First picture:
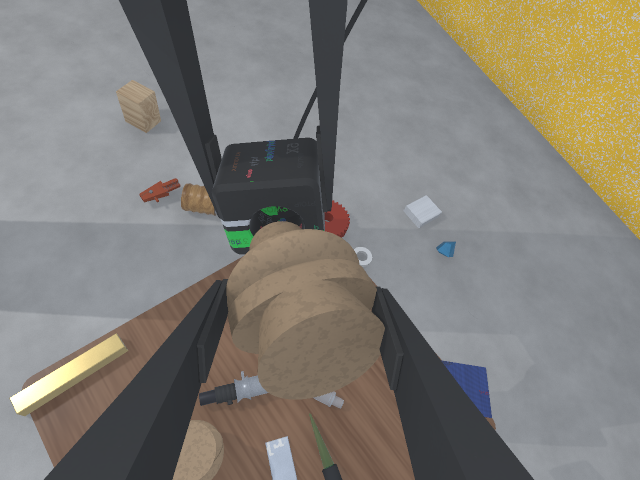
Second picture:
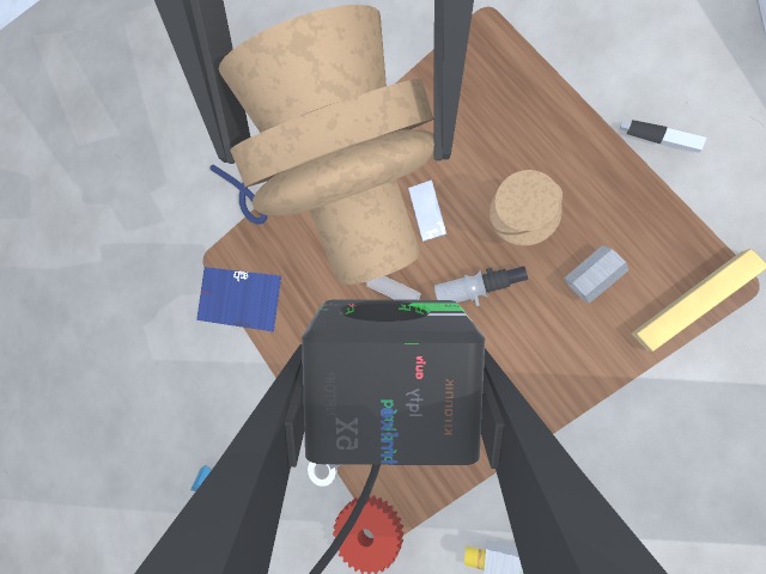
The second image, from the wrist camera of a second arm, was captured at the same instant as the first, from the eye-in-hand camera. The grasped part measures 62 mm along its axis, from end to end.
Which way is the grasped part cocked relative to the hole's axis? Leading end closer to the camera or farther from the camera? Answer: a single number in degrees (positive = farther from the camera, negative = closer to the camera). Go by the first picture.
+9.4

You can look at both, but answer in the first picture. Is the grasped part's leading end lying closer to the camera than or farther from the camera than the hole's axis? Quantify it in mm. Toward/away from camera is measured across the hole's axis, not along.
3.3 mm closer

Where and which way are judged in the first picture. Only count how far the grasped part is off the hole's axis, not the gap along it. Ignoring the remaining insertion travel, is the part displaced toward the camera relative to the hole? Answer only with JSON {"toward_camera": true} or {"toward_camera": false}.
{"toward_camera": true}

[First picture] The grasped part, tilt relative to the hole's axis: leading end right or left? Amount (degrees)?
17.4° left

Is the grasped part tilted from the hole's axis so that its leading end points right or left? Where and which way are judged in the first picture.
Left
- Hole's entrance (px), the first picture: (277, 229)
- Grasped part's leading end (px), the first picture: (277, 244)
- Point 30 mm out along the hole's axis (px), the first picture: (271, 277)
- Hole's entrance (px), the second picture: (384, 310)
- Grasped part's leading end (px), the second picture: (378, 268)
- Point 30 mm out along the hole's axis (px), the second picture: (385, 210)
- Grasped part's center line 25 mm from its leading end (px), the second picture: (349, 185)
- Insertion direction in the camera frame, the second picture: [0.00, 0.98, 0.18]
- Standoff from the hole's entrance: 13.4 mm
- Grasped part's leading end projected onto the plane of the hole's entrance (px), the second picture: (378, 312)
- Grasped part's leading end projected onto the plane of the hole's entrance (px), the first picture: (279, 224)
